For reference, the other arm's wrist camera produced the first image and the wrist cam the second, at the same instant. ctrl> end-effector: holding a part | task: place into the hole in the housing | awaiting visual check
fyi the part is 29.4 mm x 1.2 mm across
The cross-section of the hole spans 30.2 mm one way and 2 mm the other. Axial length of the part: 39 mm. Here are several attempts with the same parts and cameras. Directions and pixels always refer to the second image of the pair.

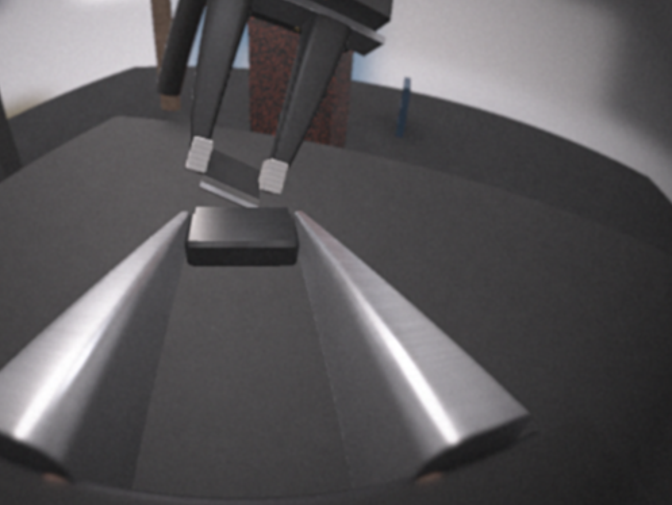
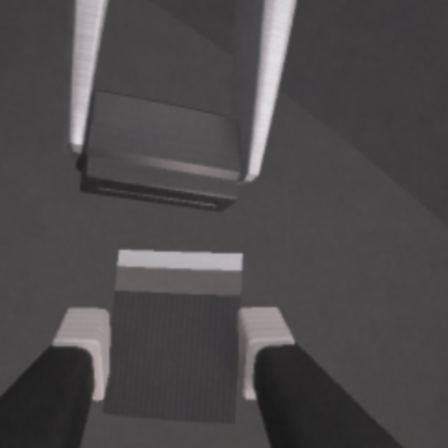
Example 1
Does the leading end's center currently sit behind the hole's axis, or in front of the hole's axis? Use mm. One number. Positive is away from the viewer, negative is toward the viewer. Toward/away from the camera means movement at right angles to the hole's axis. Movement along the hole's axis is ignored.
3
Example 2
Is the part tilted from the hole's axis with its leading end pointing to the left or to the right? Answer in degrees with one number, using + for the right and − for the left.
4
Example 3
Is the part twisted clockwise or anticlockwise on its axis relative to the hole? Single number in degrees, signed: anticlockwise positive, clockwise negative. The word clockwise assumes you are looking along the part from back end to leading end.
26
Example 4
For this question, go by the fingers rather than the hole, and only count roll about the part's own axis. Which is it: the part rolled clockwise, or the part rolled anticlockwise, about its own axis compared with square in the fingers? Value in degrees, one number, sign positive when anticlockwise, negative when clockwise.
7
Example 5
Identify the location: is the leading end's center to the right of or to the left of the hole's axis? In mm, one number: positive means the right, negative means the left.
5
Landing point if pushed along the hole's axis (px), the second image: x=180, y=200

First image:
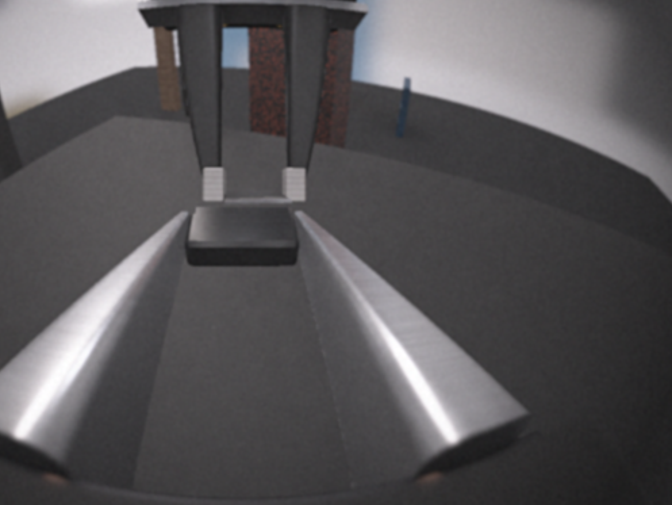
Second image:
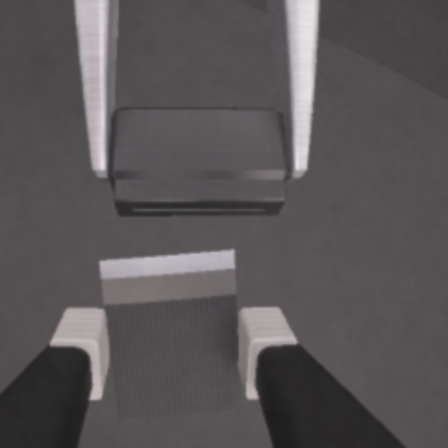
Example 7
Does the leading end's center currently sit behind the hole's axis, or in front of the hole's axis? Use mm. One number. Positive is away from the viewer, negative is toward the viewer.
0
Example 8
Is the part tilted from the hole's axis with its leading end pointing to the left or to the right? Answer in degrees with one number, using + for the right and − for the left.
-3
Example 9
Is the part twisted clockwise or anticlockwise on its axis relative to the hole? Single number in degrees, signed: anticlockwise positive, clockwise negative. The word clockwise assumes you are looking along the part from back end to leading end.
0
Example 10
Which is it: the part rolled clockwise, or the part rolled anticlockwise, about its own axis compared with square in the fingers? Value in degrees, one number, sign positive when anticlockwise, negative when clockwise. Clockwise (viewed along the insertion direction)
-1
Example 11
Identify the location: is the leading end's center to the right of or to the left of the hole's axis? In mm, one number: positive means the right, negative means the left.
-8
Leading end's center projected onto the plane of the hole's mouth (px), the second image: x=166, y=209

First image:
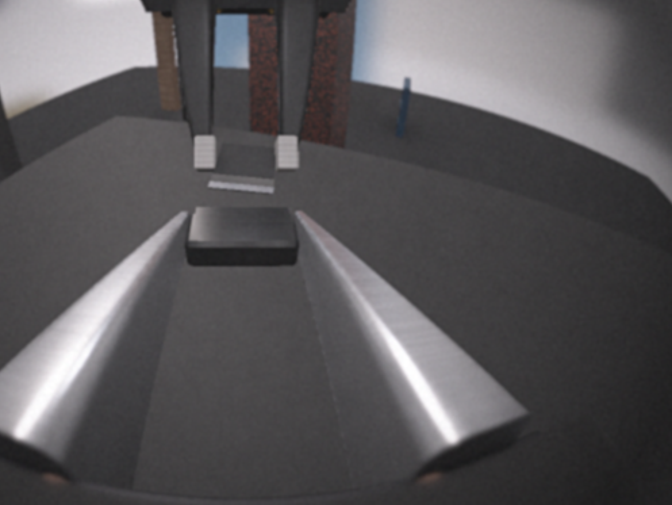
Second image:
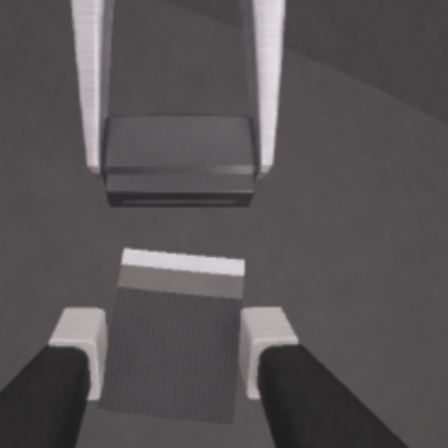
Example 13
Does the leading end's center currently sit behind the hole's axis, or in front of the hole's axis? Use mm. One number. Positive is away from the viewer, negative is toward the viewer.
-2
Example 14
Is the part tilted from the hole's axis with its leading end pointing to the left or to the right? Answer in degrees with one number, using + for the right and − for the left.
7
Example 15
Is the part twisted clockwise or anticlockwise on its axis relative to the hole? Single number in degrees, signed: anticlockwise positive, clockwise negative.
2
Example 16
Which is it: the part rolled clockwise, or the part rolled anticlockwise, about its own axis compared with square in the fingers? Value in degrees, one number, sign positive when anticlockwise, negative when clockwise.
1
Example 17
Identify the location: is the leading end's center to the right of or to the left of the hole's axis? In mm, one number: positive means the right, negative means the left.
1
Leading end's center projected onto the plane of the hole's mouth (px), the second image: x=183, y=196

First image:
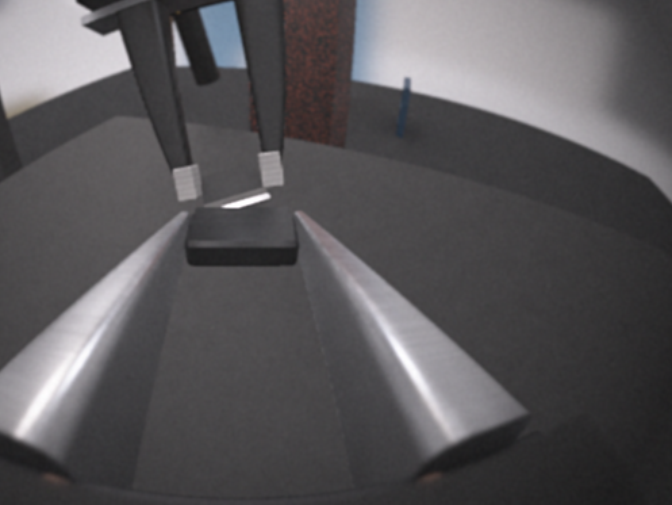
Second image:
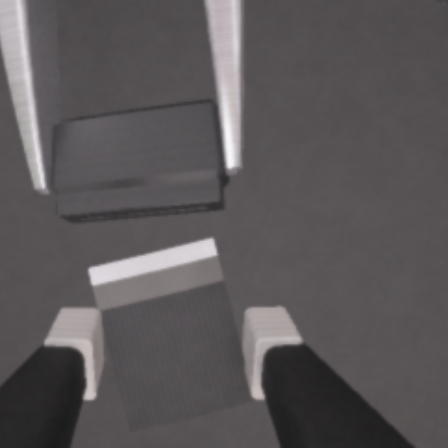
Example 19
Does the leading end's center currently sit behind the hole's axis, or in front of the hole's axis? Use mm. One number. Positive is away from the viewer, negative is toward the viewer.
2
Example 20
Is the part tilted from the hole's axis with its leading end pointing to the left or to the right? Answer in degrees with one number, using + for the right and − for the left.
-11
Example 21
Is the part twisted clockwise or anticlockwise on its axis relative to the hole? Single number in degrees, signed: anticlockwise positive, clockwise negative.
-12
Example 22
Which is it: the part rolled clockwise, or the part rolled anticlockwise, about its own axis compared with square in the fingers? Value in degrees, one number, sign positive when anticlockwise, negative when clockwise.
0
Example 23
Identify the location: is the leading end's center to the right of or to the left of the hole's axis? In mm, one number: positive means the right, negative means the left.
2
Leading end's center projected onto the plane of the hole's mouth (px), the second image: x=149, y=214

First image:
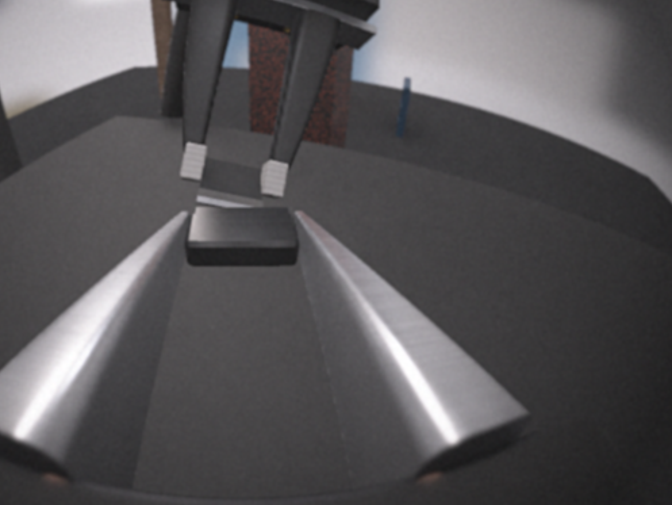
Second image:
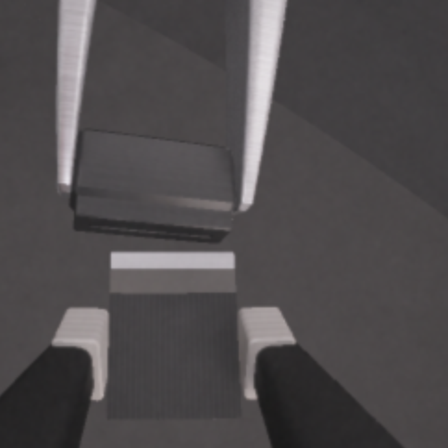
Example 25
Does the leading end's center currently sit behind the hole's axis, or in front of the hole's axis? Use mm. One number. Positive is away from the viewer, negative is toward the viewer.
1
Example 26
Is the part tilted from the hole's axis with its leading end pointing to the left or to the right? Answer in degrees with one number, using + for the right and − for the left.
0
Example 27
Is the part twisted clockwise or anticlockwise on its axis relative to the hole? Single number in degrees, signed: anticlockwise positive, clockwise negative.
14
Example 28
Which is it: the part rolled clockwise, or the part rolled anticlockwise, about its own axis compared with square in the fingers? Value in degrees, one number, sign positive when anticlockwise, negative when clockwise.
0
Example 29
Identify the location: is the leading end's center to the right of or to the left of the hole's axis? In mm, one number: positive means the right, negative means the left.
5
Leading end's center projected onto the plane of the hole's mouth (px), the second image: x=172, y=232
